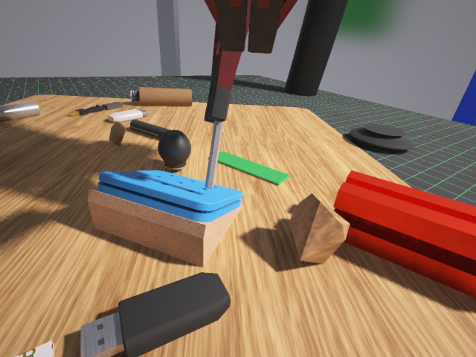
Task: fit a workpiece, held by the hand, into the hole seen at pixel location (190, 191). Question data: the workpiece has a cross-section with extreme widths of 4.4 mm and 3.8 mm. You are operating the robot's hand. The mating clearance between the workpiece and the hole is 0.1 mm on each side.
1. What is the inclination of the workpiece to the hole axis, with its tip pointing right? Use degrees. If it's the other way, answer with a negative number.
+3
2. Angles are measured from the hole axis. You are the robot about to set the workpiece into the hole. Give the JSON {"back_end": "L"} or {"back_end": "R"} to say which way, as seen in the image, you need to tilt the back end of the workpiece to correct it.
{"back_end": "R"}
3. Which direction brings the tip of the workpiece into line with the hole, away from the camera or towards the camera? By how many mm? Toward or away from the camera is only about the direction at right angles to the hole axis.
Unclear from this view: probably between 4 mm towards and 8 mm away. A closer look or another angle would help.
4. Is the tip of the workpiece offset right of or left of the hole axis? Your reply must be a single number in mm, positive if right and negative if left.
+9
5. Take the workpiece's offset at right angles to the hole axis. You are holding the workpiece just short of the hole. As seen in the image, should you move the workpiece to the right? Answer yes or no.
No
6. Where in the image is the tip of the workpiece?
(208, 187)
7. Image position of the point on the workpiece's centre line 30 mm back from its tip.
(218, 127)
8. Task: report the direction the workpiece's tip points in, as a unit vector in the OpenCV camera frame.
[-0.16, 0.98, 0.13]
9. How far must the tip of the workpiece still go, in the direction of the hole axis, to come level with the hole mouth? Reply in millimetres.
4 mm
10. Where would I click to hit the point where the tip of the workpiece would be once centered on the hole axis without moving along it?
(192, 183)
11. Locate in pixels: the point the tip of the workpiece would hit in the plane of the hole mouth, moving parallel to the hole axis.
(207, 196)
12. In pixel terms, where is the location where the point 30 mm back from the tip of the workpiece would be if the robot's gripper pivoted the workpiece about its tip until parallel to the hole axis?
(220, 128)
